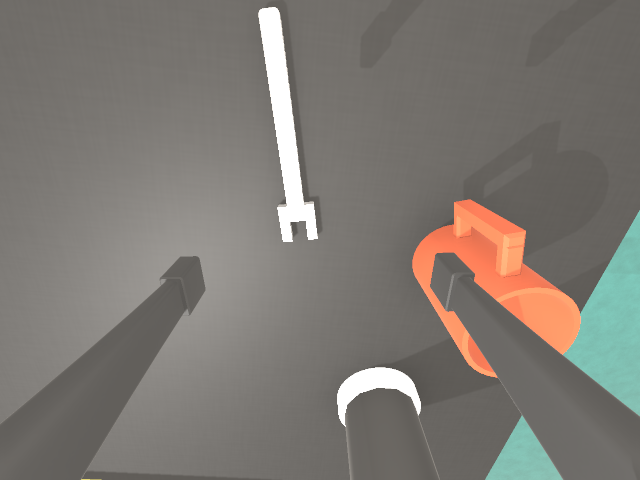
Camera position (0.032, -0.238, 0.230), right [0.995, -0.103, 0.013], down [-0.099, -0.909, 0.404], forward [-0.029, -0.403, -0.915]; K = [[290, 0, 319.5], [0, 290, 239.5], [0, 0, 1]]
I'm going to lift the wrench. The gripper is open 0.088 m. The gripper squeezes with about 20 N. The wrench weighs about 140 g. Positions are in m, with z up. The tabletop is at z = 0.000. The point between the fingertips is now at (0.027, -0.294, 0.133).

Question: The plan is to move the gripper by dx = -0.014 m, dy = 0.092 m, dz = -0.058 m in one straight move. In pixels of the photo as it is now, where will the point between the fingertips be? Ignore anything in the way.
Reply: (263, 27)

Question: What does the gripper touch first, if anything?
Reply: Nothing
